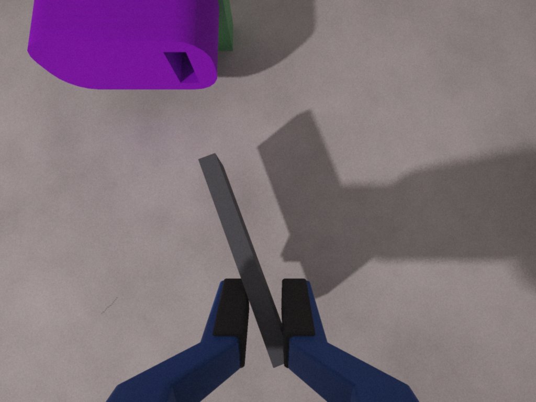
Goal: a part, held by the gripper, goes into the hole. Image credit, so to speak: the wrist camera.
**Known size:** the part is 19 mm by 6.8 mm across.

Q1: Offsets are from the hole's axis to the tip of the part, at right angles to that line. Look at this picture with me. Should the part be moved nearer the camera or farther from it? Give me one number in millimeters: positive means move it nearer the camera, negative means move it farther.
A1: +1.7 mm
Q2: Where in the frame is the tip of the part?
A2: [211, 162]
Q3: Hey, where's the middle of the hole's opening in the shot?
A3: [182, 68]
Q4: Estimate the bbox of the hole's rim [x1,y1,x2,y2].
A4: [163, 52, 199, 82]
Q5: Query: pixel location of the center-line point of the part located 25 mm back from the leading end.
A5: [232, 219]
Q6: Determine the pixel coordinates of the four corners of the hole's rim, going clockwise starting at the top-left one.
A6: [163, 52], [185, 52], [199, 82], [180, 82]
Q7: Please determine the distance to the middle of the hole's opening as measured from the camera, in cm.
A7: 13.1 cm
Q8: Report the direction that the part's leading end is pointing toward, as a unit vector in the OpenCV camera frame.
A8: [-0.36, -0.93, 0.12]
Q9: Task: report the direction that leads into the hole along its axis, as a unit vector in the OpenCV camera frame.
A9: [0.00, -0.99, 0.15]
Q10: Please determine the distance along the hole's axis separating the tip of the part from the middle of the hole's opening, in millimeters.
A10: 38.4
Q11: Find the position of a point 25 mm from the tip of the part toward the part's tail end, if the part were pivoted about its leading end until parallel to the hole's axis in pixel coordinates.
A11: [209, 223]
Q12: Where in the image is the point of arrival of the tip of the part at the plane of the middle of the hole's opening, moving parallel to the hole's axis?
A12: [214, 75]
